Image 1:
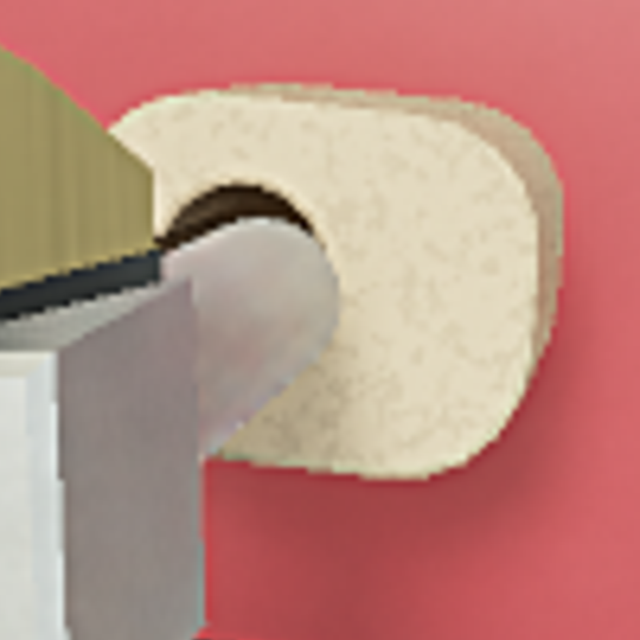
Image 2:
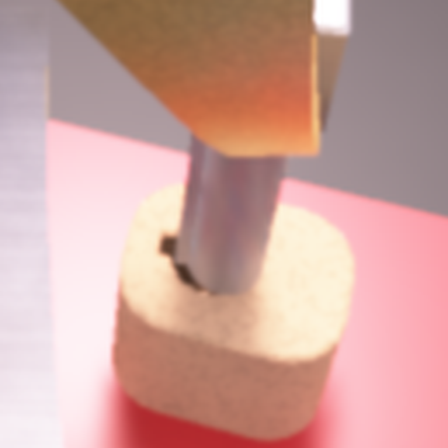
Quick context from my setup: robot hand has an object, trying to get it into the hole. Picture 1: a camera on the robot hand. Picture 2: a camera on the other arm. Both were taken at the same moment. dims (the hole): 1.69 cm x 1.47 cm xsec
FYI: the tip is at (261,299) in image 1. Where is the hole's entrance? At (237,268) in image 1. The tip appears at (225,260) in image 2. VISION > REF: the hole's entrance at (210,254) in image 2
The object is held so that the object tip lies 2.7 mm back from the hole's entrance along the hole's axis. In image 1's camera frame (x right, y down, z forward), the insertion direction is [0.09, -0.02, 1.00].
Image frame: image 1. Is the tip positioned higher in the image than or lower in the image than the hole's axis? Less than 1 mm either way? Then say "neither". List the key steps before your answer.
Tip at (261,299), hole at (237,268)
Gap along the axis ≈ 2.7 mm
Pushed straight in, it lands at (268,294)
Its miss has a component of 26.3 px toward the bottom of the picture
Scale that way ≈ 11.43 px/mm
Offset = 26.3 / 11.43 = 2.3 mm
Answer: lower

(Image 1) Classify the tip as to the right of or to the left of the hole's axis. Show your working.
Tip at (261,299), hole at (237,268)
Gap along the axis ≈ 2.7 mm
Pushed straight in, it lands at (268,294)
Its miss has a component of 30.7 px to the right
Scale that way ≈ 11.26 px/mm
Offset = 30.7 / 11.26 = 2.7 mm
Answer: right

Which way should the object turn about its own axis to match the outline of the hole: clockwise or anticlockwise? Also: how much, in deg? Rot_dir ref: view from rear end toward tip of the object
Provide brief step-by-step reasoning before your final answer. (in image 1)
Across its tip, its midline runs from (258,219) to (264,379)
Matched to the hole, that would run from (268,219) to (254,378)
So it's rolled about 7° anticlockwise
Answer: clockwise, 7 degrees
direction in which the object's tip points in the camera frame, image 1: [0.10, -0.03, 0.99]
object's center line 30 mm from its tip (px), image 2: (242,171)
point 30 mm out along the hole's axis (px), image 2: (226,164)
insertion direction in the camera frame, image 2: [0.00, 0.67, 0.74]
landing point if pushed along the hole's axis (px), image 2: (224,268)

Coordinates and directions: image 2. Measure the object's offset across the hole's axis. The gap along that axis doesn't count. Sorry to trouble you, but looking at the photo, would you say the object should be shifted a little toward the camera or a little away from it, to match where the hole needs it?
away

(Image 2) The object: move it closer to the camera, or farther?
Farther
